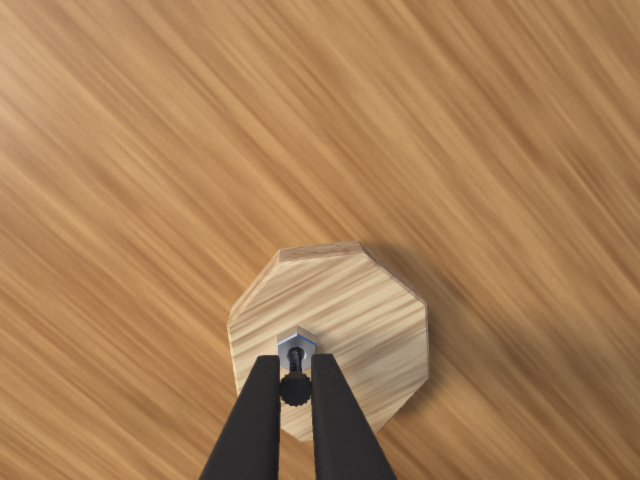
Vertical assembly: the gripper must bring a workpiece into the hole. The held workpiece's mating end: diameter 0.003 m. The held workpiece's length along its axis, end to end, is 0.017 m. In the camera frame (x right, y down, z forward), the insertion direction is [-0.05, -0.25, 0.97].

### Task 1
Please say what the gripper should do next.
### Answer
It's lined up and straight, so push it straight in.
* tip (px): (295, 355)
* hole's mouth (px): (296, 354)
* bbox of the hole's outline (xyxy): [288, 347, 304, 362]
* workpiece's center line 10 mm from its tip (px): (295, 376)
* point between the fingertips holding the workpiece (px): (295, 381)
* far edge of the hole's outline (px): (296, 362)
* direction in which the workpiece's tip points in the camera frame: [-0.05, -0.25, 0.97]
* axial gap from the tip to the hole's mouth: 1.2 mm
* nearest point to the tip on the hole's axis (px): (296, 357)
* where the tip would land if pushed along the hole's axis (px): (295, 353)
